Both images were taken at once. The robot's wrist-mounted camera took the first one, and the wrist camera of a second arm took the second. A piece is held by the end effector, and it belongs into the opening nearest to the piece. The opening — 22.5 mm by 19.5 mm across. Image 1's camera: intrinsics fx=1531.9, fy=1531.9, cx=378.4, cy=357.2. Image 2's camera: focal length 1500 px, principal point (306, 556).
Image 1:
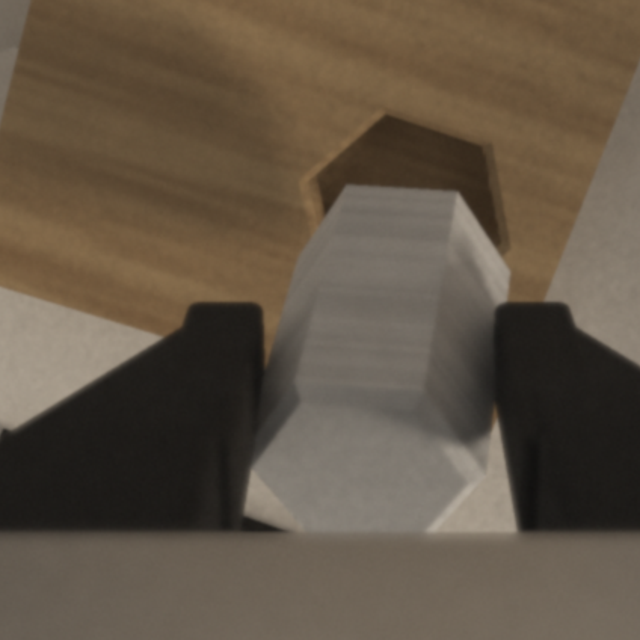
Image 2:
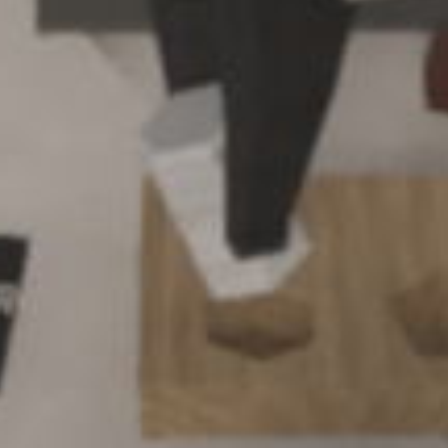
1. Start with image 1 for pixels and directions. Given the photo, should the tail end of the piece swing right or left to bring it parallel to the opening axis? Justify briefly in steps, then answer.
Leading end at (404, 257)
30 mm back along its center line: (362, 465)
If it were straight, that would be at (410, 368)
The difference has a component of 54.5 px left
At about 11.63 px/mm, that's 54.5 / 11.63 = 4.7 mm
Its tail end leans asin(4.7 / 30) = 9° that way, so its leading end points right
So: right
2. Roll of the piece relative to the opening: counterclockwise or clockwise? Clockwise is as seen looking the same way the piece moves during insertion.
counterclockwise
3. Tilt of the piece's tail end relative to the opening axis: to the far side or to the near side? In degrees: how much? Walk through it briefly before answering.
Leading end at (404, 257)
30 mm back along its center line: (362, 465)
If it were straight, that would be at (410, 368)
The difference has a component of 103.2 px to the far side
At about 10.62 px/mm, that's 103.2 / 10.62 = 9.7 mm
Its tail end leans asin(9.7 / 30) = 19° that way, so its leading end points to the near side
So: far side, 19 degrees
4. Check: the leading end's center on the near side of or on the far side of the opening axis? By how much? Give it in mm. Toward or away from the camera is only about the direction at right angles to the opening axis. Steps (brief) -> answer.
Image 1: leading end at (404, 257), opening at (405, 215)
Image 2: leading end at (255, 264), opening at (259, 317)
Let g be the gap along the axis, d the offset away from image 1's camera, and s the offset to the right in image 1
s ≈ -0.3 mm
In image 1 it looks 4.3 mm out along the axis: 0.29 g + 0.96 d = 4.3
In image 2 it looks 9.3 mm out along the axis: 0.77 g - 0.27 d - 0.58 s = 9.3
Solving: g = 12.1 mm, d = 0.8 mm
So: far side, 0.8 mm
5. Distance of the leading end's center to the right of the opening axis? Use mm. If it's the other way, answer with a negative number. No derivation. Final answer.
-0.3
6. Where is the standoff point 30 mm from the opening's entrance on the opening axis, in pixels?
(411, 309)
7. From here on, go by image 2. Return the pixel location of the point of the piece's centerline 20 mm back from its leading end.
(214, 173)
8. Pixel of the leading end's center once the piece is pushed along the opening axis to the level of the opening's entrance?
(254, 317)
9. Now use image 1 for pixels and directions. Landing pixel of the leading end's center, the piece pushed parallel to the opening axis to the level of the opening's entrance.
(403, 222)
